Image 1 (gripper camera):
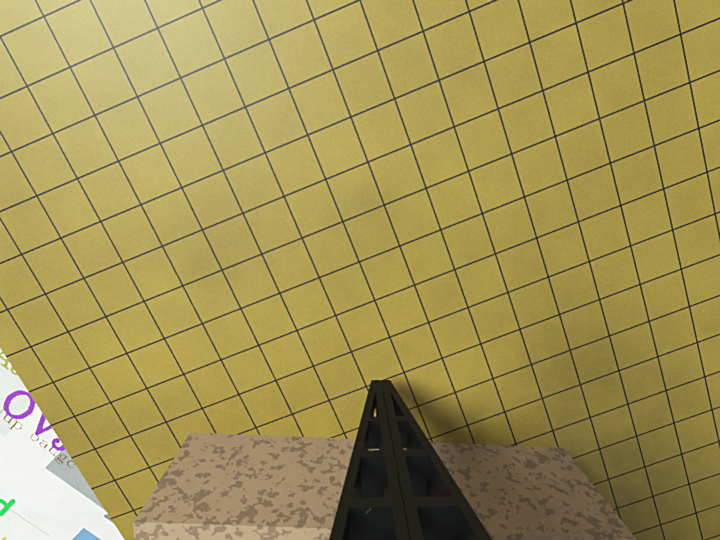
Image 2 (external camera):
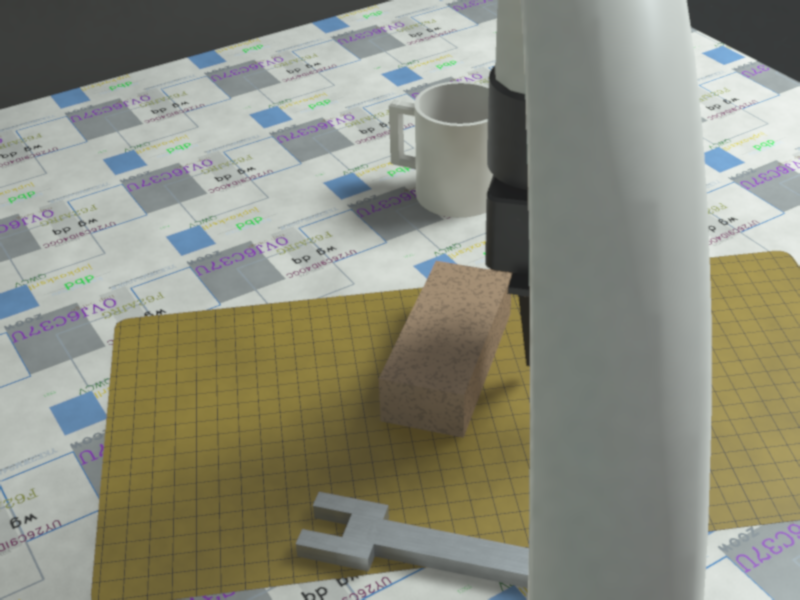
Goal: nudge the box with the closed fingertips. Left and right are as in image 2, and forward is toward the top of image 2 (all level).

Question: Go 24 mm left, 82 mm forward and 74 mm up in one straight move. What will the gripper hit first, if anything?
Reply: Nothing
